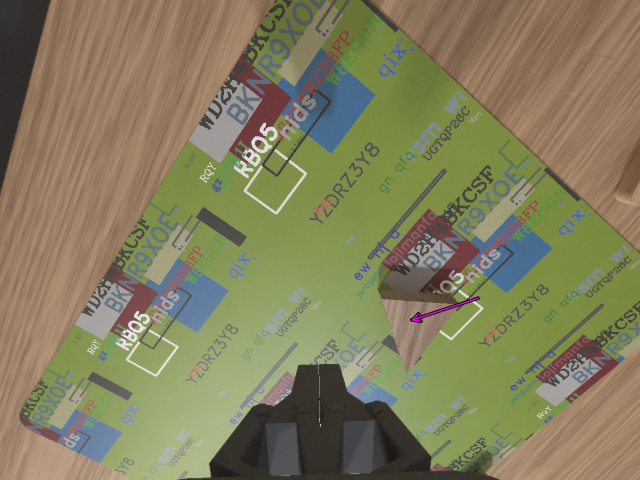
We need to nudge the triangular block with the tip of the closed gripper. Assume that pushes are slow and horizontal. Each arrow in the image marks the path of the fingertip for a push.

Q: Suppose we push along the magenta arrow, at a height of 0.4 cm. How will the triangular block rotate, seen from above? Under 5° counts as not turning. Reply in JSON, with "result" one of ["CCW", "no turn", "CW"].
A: {"result": "CCW"}
